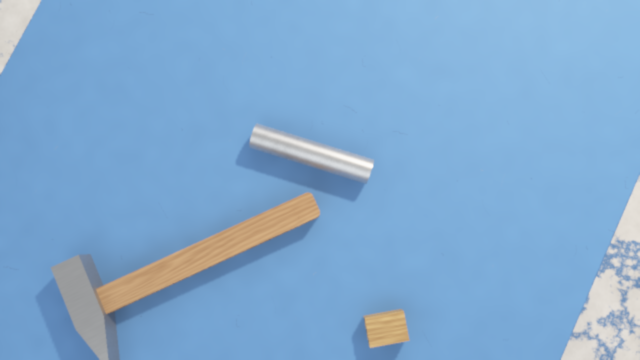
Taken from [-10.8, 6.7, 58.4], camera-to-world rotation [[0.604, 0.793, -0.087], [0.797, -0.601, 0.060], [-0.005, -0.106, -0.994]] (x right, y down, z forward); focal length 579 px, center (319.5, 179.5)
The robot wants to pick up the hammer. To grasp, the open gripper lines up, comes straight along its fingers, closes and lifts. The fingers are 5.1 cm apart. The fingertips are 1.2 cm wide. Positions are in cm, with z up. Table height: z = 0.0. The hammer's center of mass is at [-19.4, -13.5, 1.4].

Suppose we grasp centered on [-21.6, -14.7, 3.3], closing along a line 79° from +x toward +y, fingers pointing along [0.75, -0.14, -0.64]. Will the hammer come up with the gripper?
No.
